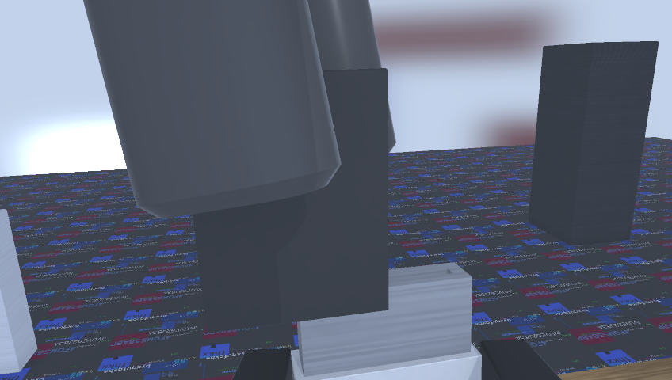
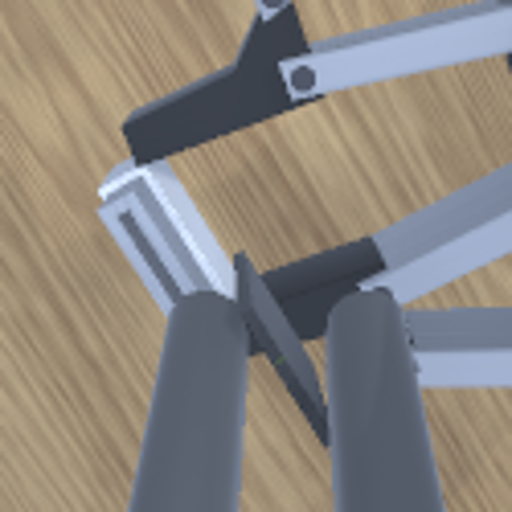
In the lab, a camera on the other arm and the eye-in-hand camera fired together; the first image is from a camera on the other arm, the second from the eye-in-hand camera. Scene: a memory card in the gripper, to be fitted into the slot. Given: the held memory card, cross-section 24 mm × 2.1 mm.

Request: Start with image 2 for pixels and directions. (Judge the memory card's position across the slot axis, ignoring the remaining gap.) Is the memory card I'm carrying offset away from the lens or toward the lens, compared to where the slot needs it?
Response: It's offset away from the lens.
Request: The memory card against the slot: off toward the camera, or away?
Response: away
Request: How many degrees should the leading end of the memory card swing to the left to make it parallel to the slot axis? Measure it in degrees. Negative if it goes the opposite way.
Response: -2.6
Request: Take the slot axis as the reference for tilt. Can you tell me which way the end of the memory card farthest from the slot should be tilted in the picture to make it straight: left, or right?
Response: Left
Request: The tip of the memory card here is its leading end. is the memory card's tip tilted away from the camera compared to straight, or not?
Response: yes
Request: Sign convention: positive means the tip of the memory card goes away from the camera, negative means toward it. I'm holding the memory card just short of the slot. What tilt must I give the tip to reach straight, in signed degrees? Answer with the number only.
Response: -1.8
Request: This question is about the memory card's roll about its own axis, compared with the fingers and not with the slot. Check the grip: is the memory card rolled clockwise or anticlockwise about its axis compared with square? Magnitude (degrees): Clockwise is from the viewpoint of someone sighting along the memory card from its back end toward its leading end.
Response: Anticlockwise, 30.1°
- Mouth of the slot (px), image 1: (382, 278)
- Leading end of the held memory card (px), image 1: (299, 318)
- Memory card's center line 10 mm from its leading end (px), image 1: (295, 248)
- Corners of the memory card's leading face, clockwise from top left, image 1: (208, 325), (384, 303), (388, 310), (207, 334)
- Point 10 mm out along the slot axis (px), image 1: (380, 221)
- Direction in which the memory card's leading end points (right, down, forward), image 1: [0.03, 0.96, 0.26]
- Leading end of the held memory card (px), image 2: (273, 310)
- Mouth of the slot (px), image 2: (161, 272)
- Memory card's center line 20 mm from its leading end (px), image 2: (282, 350)
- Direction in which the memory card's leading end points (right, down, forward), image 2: [-0.08, -0.23, 0.97]
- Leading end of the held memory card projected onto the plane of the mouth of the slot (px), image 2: (273, 306)
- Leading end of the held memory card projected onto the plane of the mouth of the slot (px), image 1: (300, 329)
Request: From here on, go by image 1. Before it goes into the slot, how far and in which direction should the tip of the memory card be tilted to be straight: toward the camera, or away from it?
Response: 3.1° toward the camera
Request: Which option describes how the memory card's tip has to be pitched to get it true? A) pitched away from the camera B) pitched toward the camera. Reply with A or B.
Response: B
